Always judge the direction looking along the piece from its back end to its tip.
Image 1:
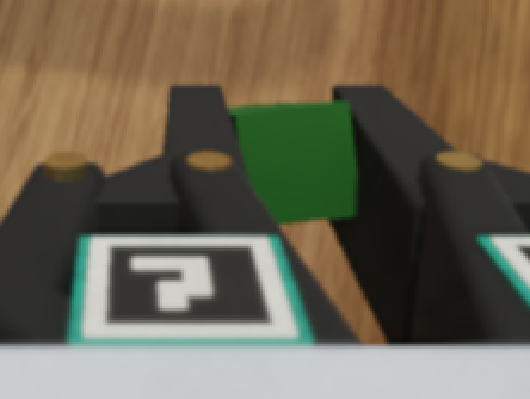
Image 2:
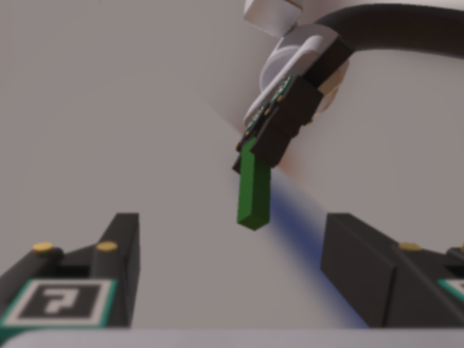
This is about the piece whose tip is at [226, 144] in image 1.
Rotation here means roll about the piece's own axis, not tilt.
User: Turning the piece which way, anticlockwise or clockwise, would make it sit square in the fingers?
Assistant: Clockwise
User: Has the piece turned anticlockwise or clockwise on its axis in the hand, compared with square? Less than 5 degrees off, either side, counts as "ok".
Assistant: Anticlockwise
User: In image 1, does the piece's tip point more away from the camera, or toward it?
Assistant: Away
